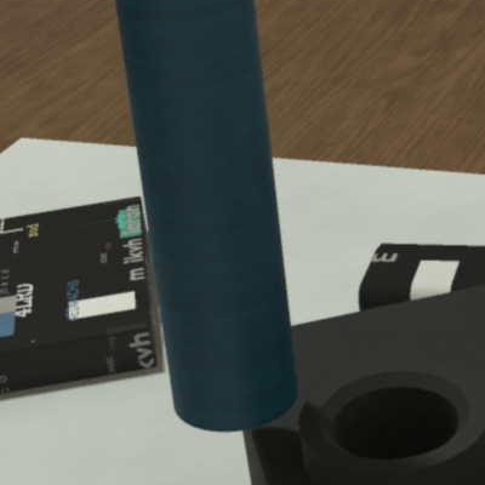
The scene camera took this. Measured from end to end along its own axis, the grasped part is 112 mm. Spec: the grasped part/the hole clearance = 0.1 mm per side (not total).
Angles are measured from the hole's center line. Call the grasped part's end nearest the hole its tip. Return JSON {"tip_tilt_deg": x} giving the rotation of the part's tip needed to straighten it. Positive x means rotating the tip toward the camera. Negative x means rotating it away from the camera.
{"tip_tilt_deg": -2}

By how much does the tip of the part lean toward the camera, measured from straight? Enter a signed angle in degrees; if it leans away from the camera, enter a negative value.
2°

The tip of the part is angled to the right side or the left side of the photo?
It is angled to the left side.

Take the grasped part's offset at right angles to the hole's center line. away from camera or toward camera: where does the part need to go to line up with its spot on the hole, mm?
toward camera, 4.7 mm

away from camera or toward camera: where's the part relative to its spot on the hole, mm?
away from camera, 4.7 mm
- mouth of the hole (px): (394, 413)
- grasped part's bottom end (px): (235, 396)
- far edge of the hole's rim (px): (386, 378)
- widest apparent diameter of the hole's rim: 127 px
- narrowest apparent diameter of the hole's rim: 74 px
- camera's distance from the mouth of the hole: 26.5 cm
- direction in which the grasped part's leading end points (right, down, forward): [0.10, 0.93, 0.35]
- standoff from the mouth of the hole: 0.45 cm
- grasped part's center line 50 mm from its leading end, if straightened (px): (192, 129)
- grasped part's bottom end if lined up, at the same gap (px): (391, 390)
